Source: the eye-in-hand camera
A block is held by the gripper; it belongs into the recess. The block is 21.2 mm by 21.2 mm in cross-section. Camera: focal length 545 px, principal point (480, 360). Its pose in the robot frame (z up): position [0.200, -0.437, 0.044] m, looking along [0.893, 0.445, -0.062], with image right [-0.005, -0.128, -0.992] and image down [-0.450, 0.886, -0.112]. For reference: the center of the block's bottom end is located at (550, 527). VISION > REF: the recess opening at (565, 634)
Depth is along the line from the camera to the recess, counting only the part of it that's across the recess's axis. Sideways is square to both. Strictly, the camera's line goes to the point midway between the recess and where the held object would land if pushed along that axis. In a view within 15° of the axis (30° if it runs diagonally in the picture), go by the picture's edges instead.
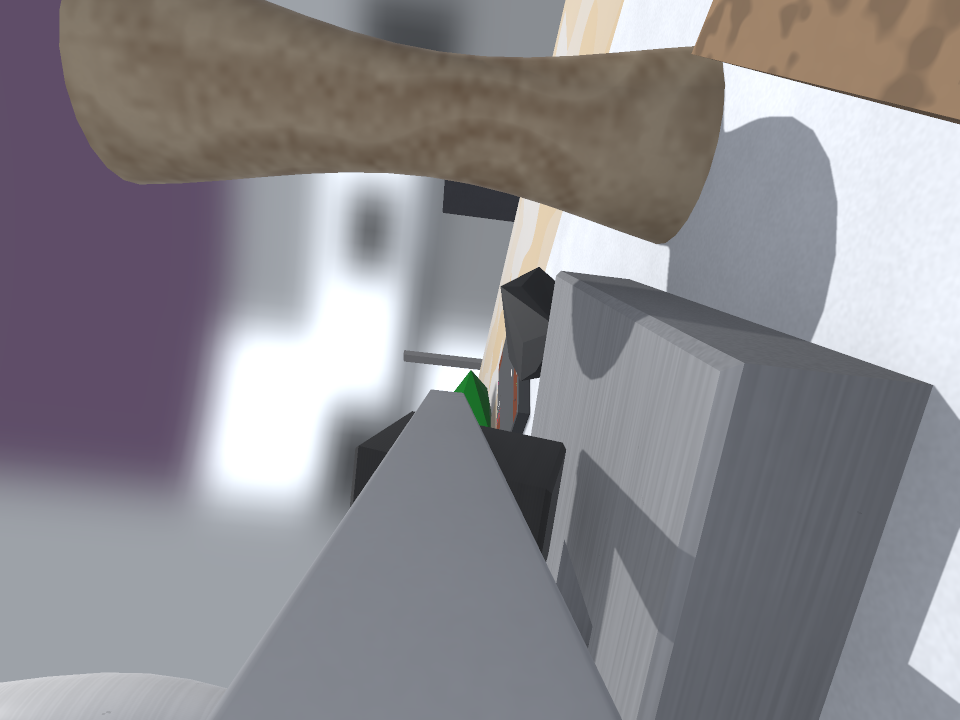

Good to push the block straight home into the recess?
No. Swing the block's rear end 9° down in the image and 14° toward the camera, pivoting on its leading end. Turn it 3° clockwise, as seen from its rear end. Move the block 15.7 mm down in the image and 11.1 mm away from the camera. Then guide it straight in.
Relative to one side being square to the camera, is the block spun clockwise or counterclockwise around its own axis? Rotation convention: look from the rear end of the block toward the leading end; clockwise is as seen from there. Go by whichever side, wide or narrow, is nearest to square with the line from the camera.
Clockwise
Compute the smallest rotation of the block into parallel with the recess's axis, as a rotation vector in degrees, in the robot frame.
[4, -16, 0]
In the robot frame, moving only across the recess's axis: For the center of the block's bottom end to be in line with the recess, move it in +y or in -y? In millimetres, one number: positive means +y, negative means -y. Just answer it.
18.8
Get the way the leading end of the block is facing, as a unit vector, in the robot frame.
[-0.28, -0.07, -0.96]
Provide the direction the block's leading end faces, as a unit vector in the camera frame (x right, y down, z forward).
[0.96, 0.17, -0.22]
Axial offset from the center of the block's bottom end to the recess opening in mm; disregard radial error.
5.7 mm
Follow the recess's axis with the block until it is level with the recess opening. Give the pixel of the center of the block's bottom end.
(585, 530)
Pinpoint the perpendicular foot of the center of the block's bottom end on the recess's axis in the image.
(531, 631)
